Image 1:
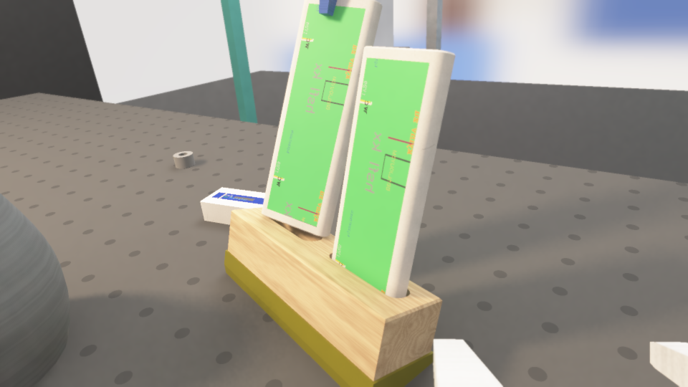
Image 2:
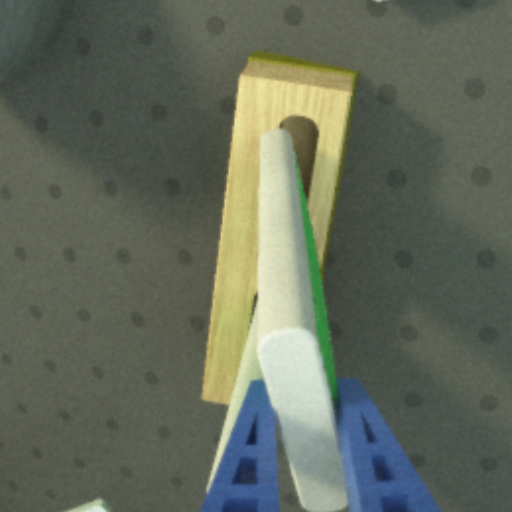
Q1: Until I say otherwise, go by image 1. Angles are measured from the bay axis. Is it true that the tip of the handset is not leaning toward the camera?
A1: No

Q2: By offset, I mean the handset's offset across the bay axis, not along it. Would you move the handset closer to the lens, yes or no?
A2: No

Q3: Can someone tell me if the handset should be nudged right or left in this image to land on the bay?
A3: It should be nudged left.

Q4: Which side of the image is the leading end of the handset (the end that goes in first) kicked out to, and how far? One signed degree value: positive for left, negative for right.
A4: 5°

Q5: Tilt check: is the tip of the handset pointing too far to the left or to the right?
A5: left
